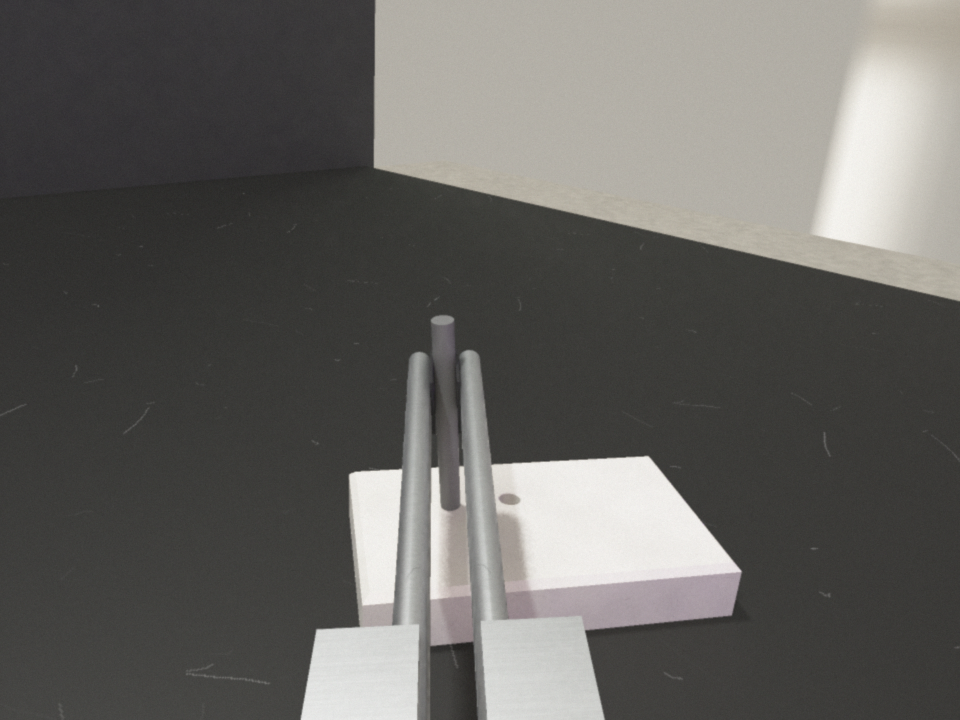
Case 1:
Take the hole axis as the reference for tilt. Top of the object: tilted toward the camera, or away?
Toward

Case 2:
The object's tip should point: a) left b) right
a

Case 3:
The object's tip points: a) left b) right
b

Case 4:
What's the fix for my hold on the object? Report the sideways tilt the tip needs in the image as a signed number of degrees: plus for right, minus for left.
-4.2°

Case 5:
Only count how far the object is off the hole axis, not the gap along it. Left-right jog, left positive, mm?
-17 mm

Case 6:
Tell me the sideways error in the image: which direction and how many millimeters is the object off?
Left, 17 mm

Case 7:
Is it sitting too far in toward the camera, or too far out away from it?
Too far in toward the camera

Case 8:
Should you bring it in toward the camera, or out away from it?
Out away from it

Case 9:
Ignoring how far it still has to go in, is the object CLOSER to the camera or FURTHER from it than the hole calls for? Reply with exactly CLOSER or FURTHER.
CLOSER
